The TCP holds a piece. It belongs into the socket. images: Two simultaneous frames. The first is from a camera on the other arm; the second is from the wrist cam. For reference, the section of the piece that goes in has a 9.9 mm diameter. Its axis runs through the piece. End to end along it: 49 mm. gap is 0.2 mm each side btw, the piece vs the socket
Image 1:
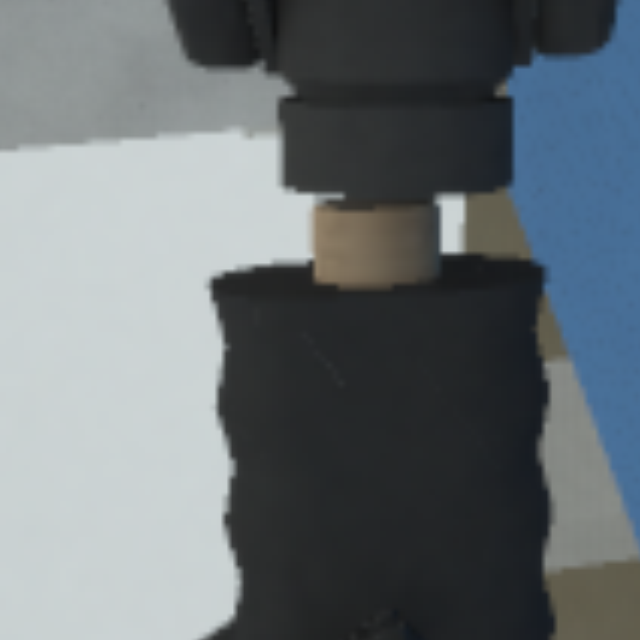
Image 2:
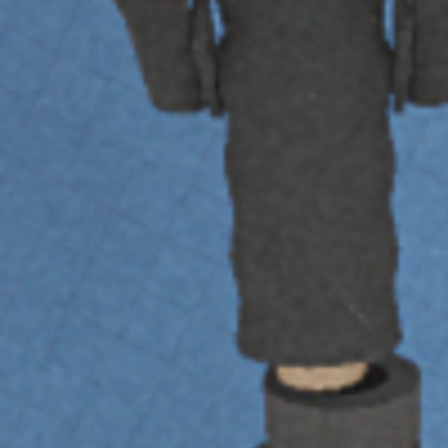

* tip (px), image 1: [374, 202]
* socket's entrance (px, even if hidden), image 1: [396, 183]
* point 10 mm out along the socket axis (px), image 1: [396, 308]
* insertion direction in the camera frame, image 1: [0.00, -0.99, -0.12]
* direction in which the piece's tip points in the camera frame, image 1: [-0.04, -0.99, -0.10]
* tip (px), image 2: [322, 372]
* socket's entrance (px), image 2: [342, 375]
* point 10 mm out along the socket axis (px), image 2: [340, 293]
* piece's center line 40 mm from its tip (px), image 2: [303, 14]
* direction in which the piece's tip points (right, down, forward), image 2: [0.05, 0.98, 0.22]
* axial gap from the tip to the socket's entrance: 1.2 mm
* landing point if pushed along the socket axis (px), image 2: [322, 382]
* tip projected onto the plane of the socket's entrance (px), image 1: [374, 186]
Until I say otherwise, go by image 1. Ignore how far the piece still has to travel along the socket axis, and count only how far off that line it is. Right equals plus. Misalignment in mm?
-1.7 mm
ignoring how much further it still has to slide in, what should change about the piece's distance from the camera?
make it farther
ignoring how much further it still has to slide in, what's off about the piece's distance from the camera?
it's too close
